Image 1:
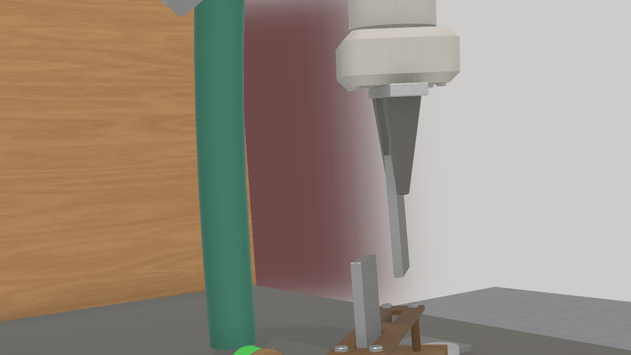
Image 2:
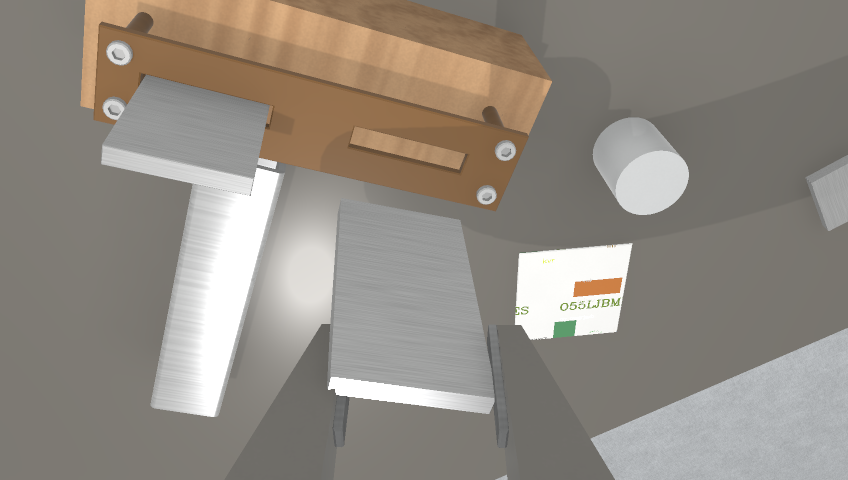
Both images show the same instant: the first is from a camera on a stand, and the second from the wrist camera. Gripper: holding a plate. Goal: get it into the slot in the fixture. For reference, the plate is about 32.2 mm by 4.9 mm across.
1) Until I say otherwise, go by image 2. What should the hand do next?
Roll the plate 3 deg clockwise, as seen from its back end. Move the plate 5.3 mm right and 6.2 mm toward the camera. Then guide it straight in.
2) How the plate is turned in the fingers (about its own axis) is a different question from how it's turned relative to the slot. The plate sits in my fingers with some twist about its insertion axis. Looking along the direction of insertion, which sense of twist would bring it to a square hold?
Counterclockwise
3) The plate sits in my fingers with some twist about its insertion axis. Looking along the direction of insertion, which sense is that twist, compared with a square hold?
Clockwise
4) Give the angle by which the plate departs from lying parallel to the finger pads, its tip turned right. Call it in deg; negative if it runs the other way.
-4
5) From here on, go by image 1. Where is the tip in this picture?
(402, 272)
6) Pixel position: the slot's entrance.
(391, 316)
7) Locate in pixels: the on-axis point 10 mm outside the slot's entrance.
(390, 297)
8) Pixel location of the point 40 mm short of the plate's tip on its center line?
(396, 197)
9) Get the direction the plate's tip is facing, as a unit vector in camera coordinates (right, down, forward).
[0.08, 1.00, 0.03]
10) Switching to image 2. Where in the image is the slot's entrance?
(409, 151)
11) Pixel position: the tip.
(399, 216)
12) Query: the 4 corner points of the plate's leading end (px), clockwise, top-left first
(341, 197), (460, 219), (455, 234), (337, 213)
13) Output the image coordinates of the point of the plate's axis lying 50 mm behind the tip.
(409, 347)
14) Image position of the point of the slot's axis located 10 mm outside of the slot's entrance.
(412, 168)
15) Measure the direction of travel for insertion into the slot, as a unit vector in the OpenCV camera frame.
[-0.10, -0.57, 0.81]
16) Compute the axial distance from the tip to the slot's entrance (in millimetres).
23.6 mm
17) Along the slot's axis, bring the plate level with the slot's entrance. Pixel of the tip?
(394, 172)
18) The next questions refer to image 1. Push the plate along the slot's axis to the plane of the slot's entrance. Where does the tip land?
(405, 316)
